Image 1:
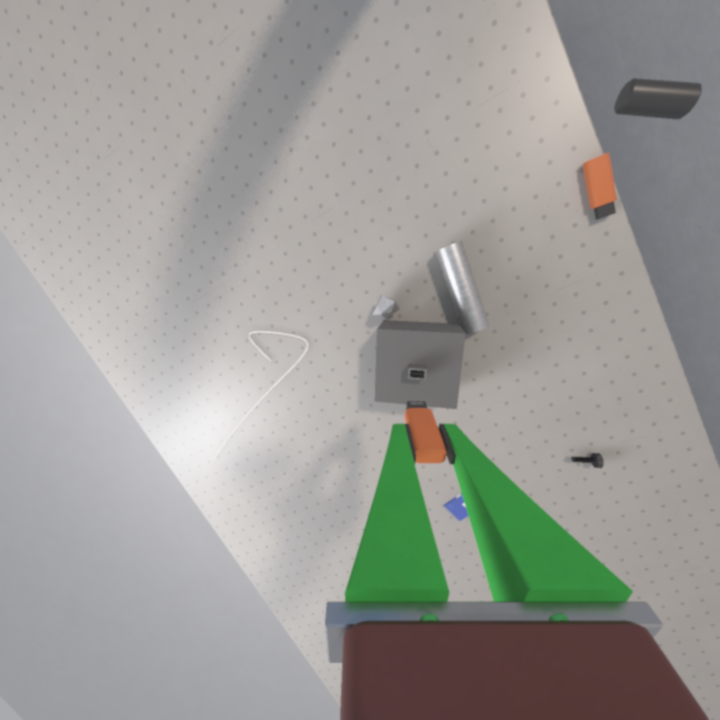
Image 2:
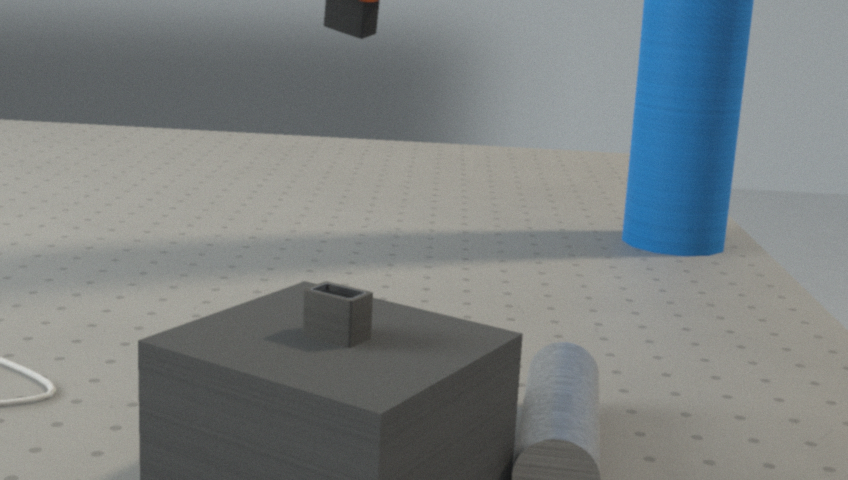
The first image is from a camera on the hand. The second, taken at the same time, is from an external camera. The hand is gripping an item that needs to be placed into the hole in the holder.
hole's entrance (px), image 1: (417, 374)
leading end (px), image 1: (415, 405)
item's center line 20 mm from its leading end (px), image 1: (421, 425)
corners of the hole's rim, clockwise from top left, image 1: (410, 369), (425, 370), (424, 378), (409, 377)
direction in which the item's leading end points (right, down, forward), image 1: [0.00, -0.44, 0.90]
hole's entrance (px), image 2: (338, 291)
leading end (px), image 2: (349, 30)
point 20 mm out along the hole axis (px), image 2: (340, 215)
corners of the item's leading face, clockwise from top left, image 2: (322, 26), (338, 21), (377, 34), (361, 39)
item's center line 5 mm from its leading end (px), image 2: (351, 10)
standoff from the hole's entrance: 0.066 m
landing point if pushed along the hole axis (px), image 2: (341, 289)
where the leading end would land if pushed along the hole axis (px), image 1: (417, 372)
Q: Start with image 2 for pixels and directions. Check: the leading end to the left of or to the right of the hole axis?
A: right
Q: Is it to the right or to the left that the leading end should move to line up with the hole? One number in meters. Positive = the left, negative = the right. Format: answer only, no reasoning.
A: 0.001
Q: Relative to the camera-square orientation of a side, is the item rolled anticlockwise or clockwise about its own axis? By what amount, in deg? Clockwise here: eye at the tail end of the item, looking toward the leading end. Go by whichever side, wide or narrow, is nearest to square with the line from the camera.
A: 35° clockwise
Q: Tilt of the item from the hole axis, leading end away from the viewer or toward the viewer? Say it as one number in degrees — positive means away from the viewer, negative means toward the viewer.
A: 14
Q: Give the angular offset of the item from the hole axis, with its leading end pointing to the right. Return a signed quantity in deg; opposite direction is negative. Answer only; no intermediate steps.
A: -3
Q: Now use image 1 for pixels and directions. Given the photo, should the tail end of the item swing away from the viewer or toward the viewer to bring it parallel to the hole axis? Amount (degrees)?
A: 10° toward
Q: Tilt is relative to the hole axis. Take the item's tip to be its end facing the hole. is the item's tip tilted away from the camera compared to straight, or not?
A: no
